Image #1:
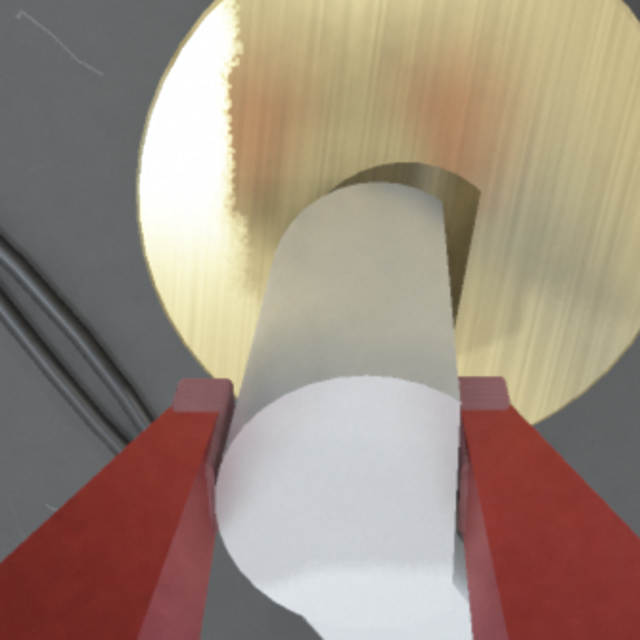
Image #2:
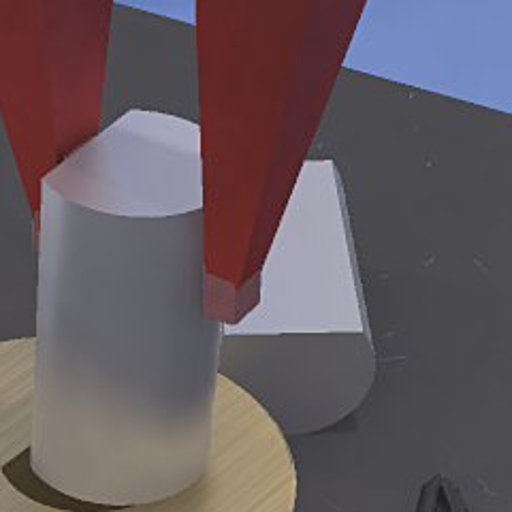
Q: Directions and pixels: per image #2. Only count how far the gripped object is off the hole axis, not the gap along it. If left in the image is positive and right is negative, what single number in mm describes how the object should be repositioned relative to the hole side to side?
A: +4.8 mm

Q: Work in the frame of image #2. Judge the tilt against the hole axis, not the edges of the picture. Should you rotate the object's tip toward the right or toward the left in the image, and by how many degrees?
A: Toward the right, 2.7°

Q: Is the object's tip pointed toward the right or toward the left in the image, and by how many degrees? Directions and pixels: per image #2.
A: Toward the left, 2.7°

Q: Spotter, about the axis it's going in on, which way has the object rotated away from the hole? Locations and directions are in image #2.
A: Counterclockwise

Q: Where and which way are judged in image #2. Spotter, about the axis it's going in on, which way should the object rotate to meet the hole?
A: Clockwise
